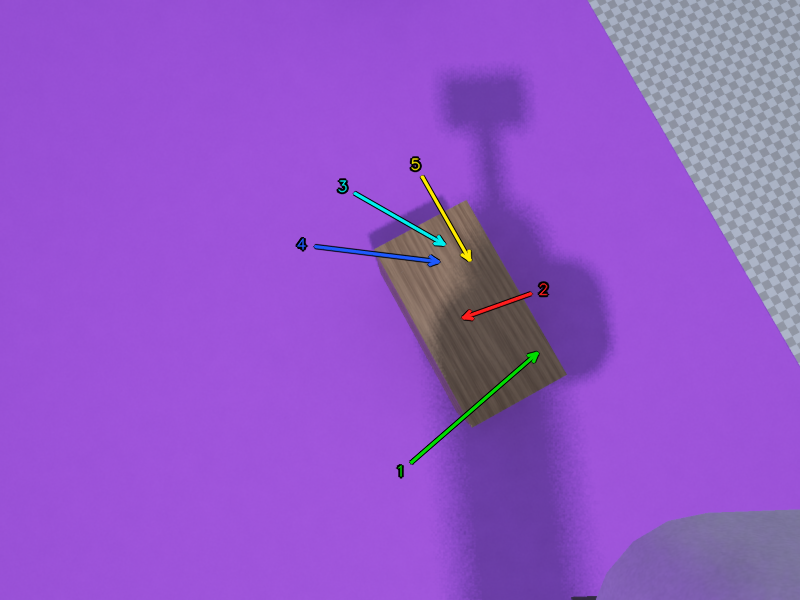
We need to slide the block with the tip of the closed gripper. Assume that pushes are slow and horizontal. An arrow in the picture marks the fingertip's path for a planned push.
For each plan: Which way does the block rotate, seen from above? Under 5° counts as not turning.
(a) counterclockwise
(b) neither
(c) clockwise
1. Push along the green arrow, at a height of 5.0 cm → a
